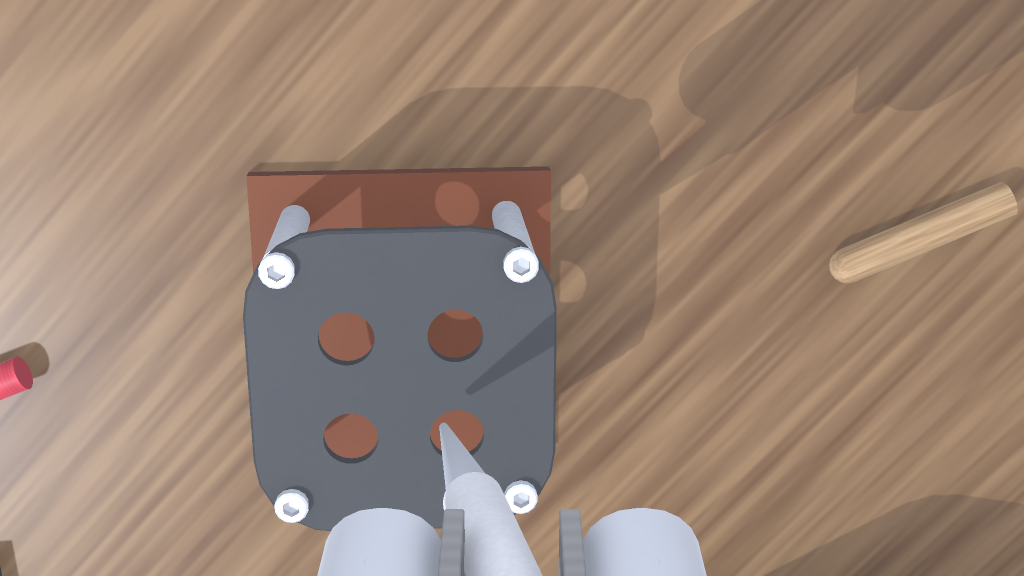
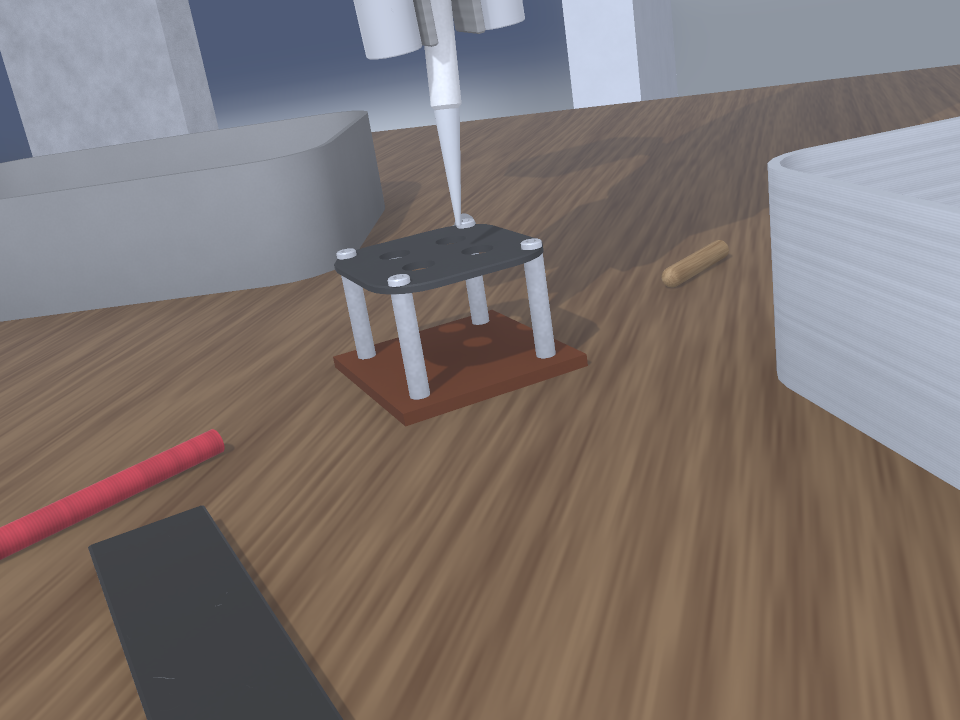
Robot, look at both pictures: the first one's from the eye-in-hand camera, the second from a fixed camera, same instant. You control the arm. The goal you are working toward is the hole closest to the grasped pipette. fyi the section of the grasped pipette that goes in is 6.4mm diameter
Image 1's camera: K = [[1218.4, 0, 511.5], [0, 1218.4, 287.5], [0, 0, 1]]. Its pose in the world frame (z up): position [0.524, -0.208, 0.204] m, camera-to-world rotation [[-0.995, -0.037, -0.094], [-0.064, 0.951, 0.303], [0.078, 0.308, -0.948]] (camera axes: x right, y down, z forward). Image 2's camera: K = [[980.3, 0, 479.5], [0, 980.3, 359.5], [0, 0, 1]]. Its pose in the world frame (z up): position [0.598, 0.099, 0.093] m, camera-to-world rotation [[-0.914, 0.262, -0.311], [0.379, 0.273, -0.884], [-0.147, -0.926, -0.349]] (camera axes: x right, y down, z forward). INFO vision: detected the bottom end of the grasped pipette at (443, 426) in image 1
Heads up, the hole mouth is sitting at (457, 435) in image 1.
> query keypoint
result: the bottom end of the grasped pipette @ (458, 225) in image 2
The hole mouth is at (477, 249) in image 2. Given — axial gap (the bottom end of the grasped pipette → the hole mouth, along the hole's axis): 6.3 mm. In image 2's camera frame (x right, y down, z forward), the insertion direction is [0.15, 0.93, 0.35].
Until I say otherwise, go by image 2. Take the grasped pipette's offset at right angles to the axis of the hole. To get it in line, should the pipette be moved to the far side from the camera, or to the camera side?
To the camera side, 3.1 mm.

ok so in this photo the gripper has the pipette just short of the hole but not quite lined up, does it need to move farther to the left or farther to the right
farther to the right

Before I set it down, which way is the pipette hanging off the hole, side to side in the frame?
Left

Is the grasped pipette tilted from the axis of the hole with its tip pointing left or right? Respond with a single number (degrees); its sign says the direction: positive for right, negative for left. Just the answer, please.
-3

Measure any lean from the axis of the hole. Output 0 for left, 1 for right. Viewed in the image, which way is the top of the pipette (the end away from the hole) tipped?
1

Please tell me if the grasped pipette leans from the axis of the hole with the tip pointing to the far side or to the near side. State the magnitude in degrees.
8° to the near side

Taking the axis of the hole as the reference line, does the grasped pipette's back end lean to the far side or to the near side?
far side
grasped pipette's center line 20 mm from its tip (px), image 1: (462, 473)
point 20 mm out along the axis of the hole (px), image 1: (462, 495)
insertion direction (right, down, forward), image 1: [-0.08, -0.31, 0.95]
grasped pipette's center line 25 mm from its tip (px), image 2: (448, 124)
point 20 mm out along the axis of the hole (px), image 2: (465, 171)
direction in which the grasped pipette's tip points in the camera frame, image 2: [0.10, 0.97, 0.22]
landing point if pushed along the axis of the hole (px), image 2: (462, 249)
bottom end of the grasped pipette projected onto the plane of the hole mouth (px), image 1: (442, 409)

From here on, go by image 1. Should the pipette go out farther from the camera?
Yes

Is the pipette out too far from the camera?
No
